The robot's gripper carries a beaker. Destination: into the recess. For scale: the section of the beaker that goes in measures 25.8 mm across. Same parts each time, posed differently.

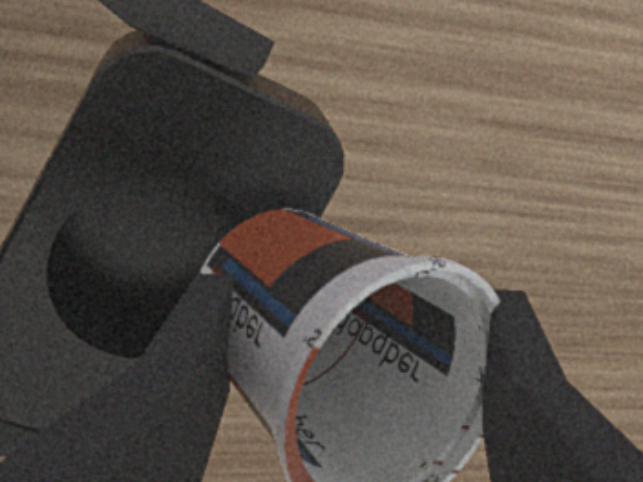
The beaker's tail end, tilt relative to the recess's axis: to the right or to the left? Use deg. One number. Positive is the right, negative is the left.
21

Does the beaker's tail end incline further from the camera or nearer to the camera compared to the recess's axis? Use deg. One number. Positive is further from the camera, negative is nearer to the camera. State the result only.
-1
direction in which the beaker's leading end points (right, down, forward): [-0.62, -0.17, 0.77]

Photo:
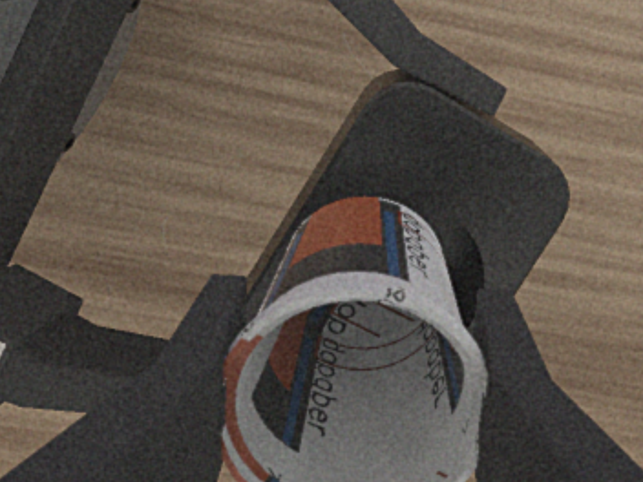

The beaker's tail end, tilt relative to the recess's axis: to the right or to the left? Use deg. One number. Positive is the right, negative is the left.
-4

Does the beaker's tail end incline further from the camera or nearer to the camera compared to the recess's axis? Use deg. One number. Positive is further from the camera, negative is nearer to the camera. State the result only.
6
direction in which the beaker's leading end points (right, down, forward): [-0.06, -0.27, 0.96]

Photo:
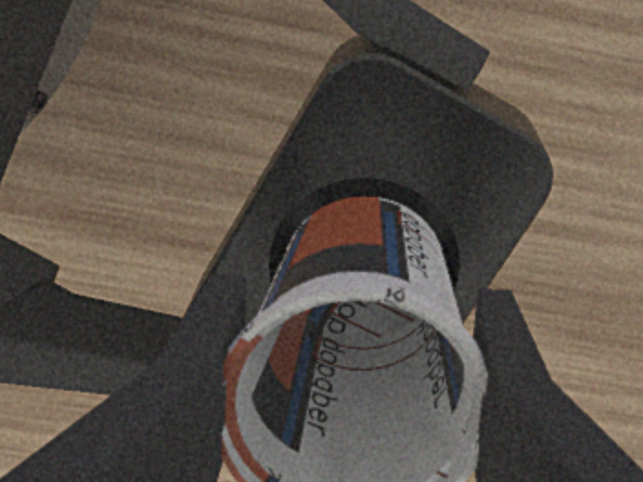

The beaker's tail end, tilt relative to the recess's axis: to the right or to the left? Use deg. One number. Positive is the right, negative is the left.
0

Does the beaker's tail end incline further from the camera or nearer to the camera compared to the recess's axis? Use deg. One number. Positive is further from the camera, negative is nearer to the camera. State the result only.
0
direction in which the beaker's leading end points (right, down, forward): [-0.06, -0.27, 0.96]

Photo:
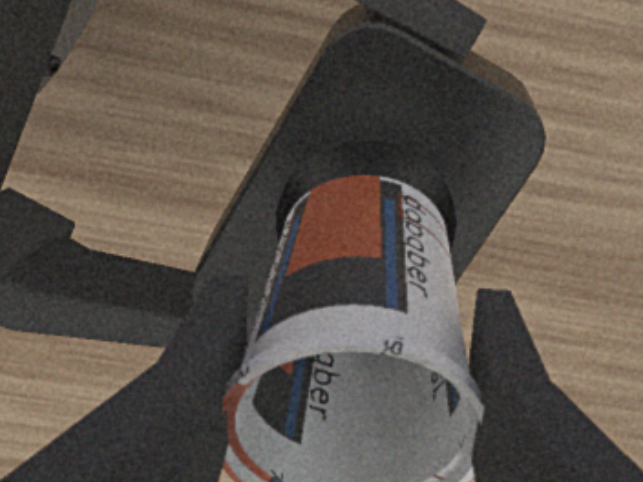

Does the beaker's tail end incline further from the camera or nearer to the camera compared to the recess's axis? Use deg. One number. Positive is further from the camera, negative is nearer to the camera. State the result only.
13
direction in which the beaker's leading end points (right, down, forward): [-0.04, -0.52, 0.86]
